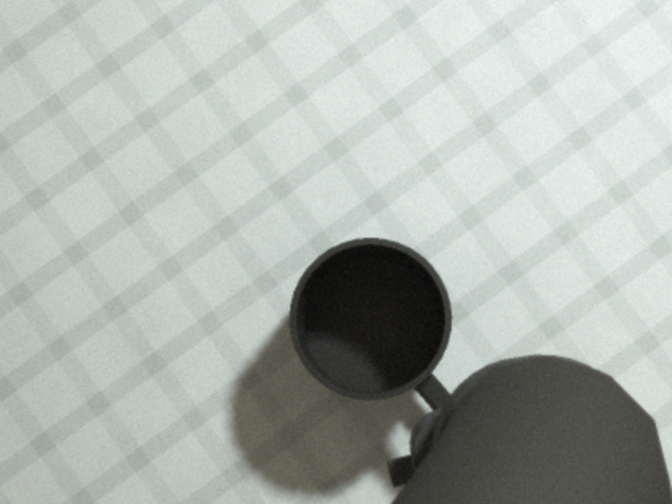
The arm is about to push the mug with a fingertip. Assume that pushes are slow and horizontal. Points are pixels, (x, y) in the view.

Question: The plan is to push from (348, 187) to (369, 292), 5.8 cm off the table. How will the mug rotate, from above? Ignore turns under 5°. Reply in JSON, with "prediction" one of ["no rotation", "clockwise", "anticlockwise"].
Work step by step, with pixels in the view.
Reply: In the view, it goes mostly down.
The center of mass is at (378, 330).
The push's line passes through the center of mass.
Pushing down, through the center of mass, slides it with almost no turn.
Answer: {"prediction": "no rotation"}
